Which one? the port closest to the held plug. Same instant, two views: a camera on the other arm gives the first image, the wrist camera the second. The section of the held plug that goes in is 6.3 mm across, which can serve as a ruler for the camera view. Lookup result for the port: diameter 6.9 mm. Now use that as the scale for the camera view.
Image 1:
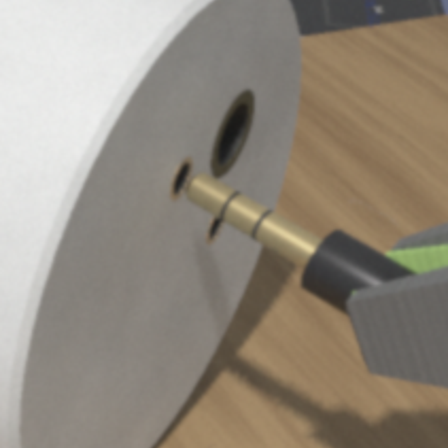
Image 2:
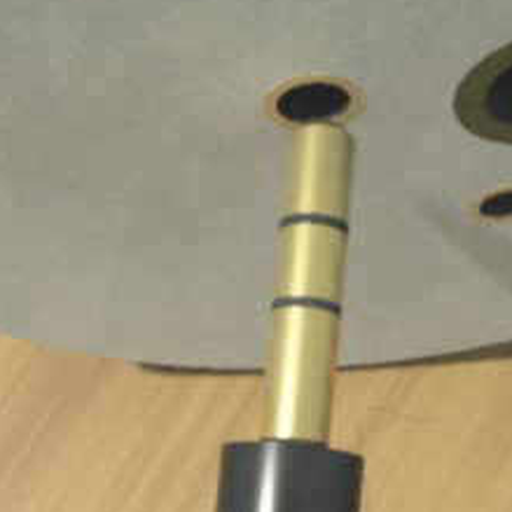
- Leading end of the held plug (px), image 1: [193, 184]
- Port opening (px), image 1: [181, 178]
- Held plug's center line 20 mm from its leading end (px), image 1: [276, 233]
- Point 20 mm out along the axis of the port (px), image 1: [274, 212]
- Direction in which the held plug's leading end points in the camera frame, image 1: [-0.69, -0.53, 0.50]
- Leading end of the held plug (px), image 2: [323, 130]
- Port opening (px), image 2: [313, 103]
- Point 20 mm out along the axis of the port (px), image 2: [327, 311]
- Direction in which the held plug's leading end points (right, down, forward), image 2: [0.09, -0.99, 0.08]
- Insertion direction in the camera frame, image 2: [-0.06, -0.98, 0.18]
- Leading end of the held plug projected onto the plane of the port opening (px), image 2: [321, 108]
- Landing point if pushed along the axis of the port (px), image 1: [182, 180]
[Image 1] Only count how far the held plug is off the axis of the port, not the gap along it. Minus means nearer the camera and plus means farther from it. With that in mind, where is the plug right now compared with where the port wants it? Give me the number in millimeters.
+1.1 mm
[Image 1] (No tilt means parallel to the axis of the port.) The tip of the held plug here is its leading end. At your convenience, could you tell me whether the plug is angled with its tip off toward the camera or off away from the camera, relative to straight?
Away
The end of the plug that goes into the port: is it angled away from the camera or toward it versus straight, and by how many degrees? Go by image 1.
Away from the camera, 4.4°
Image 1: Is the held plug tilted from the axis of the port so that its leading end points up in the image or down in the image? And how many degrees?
Up, 9.3°
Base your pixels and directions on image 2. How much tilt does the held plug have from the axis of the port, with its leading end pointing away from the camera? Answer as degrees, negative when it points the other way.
-5.0
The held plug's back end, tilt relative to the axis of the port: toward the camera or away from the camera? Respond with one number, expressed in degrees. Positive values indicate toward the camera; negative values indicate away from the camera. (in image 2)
-5.0
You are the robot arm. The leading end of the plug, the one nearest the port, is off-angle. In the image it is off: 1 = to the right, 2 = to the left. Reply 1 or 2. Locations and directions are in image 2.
1
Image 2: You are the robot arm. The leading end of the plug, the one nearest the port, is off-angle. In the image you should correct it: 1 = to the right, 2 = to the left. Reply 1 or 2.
2
